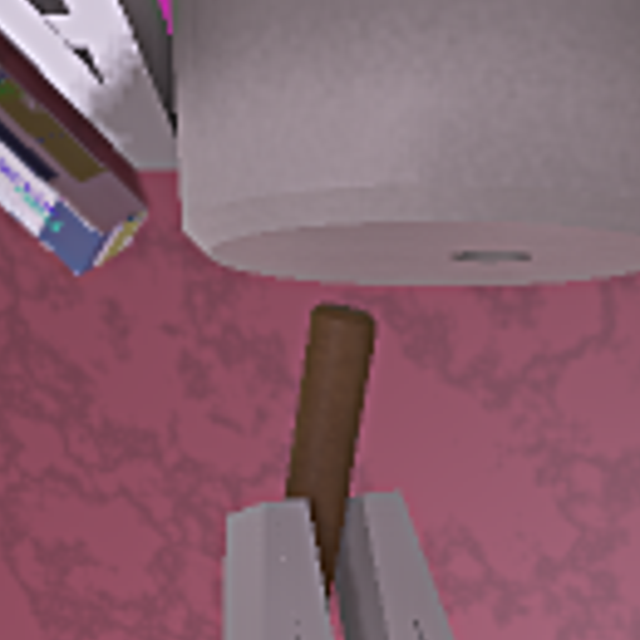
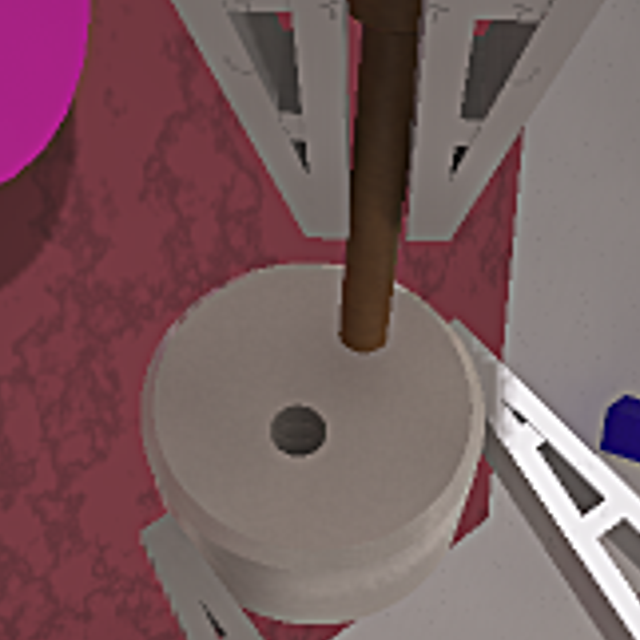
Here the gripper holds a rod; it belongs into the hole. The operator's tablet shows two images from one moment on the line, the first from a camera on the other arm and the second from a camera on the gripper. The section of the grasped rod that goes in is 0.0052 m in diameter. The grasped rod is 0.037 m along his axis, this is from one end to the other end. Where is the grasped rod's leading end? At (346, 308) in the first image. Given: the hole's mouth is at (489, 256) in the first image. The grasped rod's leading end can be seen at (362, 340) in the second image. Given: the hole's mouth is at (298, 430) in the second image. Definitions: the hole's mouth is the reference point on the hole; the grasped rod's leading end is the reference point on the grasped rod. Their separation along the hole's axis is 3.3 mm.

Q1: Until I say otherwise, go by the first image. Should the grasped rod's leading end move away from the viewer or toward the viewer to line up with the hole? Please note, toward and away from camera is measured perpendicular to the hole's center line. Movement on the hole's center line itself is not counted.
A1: toward
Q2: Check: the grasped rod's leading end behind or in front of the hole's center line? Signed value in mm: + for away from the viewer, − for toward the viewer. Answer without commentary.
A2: 3.1
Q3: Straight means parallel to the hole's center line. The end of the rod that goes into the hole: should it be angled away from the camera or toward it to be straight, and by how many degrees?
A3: Away from the camera, 11°
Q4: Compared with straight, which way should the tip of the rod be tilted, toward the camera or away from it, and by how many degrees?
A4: Away from the camera, 11°
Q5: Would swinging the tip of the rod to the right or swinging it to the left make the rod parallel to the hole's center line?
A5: left
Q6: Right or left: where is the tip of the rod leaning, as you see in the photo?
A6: right
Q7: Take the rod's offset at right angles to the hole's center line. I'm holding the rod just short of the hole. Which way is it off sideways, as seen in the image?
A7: Left.
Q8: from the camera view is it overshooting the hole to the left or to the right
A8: to the left
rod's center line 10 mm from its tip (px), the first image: (325, 438)
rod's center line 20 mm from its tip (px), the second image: (381, 155)
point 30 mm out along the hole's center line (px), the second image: (289, 231)
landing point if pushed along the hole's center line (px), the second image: (361, 358)
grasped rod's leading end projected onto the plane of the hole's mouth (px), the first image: (345, 261)
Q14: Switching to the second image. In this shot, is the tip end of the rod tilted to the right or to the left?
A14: It's tilted to the left.
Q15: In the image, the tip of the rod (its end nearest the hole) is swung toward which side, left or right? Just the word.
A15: left
